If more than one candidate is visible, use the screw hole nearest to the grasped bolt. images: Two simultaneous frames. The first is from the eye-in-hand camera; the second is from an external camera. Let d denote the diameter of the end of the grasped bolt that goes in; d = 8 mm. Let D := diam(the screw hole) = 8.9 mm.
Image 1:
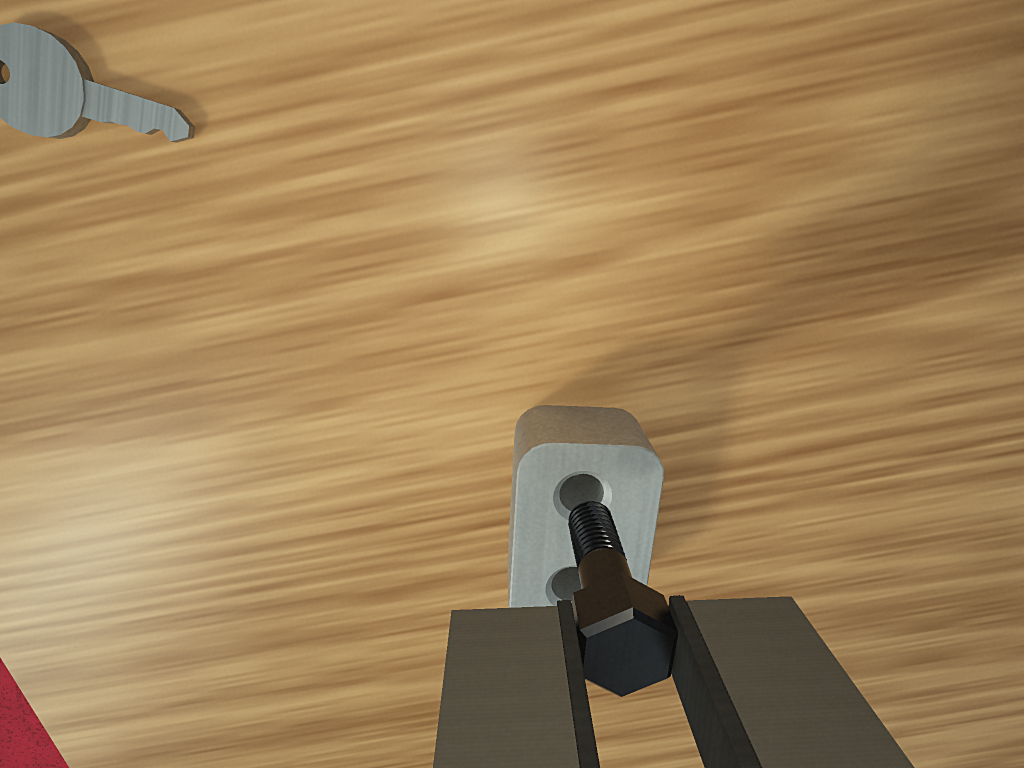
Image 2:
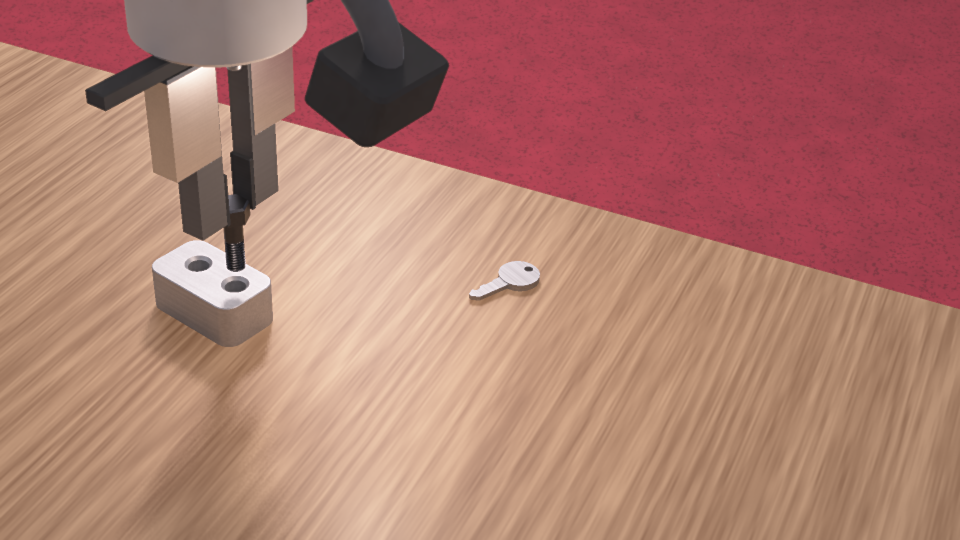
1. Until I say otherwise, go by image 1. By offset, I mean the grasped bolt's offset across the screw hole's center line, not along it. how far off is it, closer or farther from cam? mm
closer, 1.2 mm
